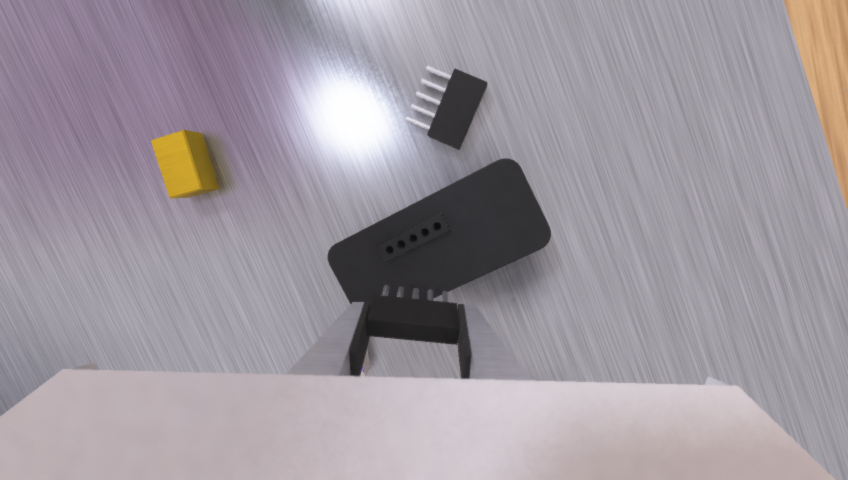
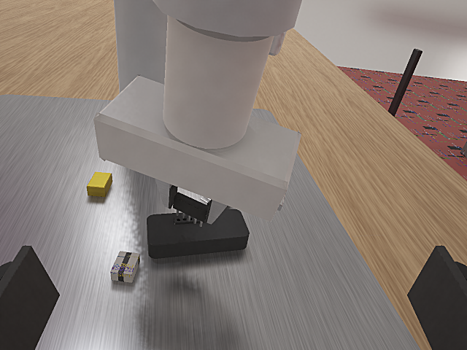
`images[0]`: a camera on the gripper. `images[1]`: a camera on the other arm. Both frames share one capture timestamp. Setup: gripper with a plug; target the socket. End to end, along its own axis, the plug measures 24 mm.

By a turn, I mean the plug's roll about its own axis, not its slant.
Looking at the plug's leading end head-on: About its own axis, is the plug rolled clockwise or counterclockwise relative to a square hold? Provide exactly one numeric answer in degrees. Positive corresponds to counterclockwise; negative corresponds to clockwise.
+5
